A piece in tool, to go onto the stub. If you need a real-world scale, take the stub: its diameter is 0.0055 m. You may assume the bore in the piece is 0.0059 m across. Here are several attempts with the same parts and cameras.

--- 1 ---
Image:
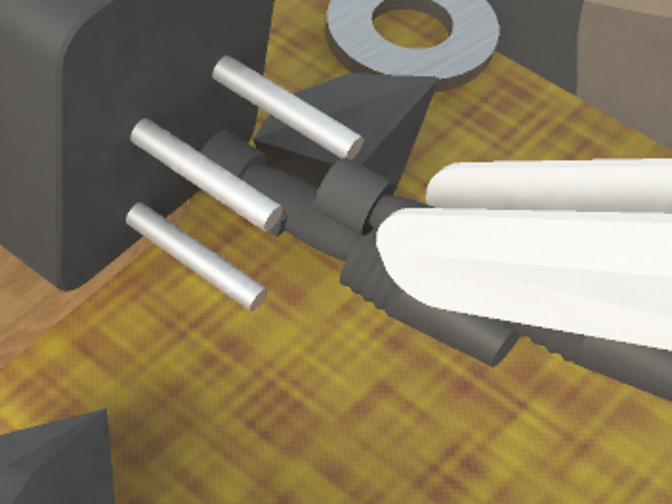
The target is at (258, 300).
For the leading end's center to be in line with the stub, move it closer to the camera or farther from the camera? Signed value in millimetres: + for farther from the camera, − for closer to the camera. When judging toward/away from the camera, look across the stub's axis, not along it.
11
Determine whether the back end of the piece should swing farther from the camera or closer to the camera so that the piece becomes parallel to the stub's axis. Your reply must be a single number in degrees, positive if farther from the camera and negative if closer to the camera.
-4
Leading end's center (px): (329, 183)

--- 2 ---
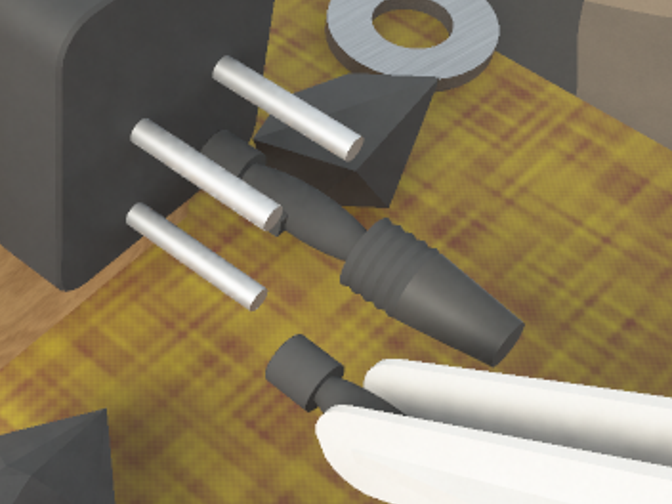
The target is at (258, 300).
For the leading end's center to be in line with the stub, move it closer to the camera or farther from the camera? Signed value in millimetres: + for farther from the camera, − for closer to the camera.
1
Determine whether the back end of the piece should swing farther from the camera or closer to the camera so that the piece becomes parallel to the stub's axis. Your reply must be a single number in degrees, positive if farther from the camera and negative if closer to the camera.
1
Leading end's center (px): (283, 356)

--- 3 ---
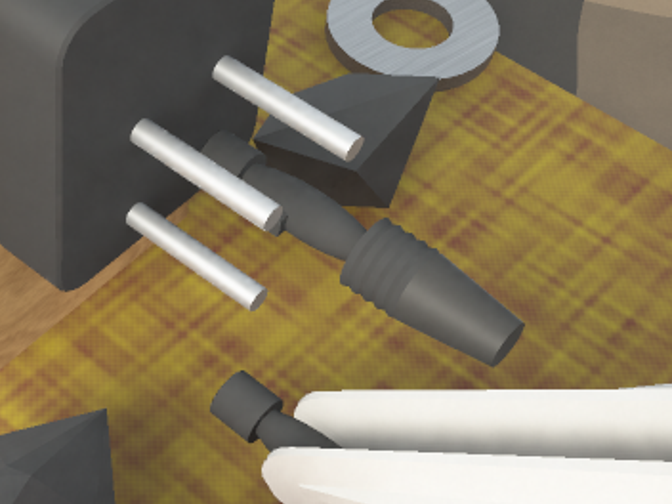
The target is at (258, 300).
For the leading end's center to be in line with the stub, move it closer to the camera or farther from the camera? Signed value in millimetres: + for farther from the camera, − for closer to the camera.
-15
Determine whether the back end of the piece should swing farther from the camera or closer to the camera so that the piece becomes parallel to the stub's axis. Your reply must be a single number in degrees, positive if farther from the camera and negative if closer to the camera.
-1
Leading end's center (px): (227, 391)

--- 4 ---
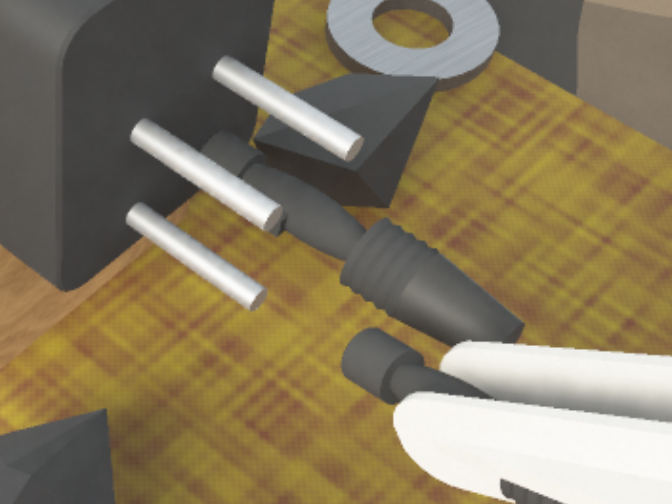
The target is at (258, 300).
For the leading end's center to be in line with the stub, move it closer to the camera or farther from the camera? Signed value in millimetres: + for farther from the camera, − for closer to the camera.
1
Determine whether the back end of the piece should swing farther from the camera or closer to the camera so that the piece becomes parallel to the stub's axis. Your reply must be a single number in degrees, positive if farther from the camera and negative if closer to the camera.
20
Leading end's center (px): (361, 352)

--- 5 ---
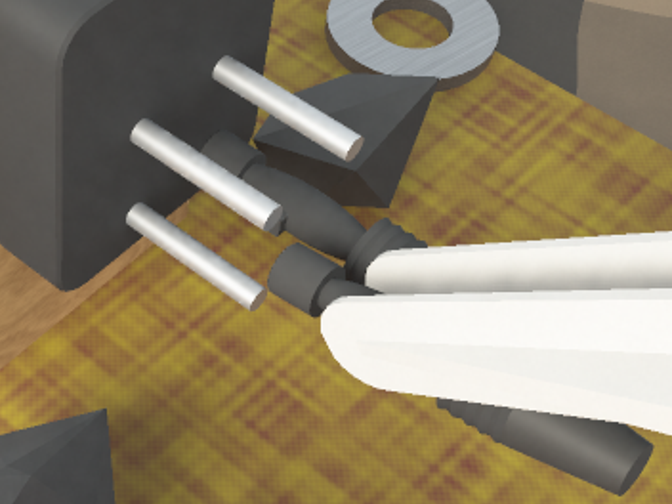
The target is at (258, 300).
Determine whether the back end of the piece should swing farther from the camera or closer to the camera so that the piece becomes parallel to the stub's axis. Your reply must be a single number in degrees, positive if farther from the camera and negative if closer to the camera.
5
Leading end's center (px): (284, 267)

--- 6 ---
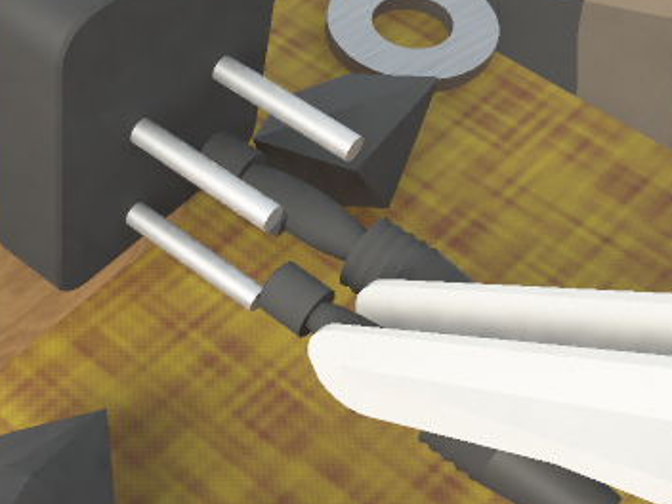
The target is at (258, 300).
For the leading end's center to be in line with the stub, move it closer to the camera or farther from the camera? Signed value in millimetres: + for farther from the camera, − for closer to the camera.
-1
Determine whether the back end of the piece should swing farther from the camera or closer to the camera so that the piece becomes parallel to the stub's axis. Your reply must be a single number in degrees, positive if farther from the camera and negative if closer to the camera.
-2
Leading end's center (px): (275, 284)

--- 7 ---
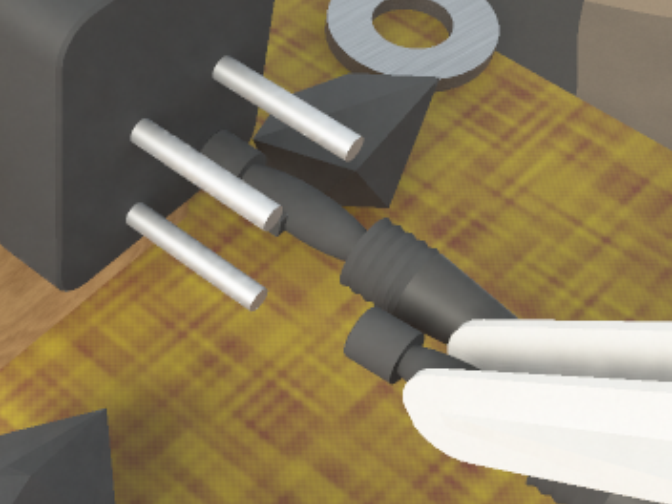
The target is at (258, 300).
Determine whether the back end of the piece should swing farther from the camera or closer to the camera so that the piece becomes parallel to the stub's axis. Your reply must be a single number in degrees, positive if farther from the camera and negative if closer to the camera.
1
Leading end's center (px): (360, 330)
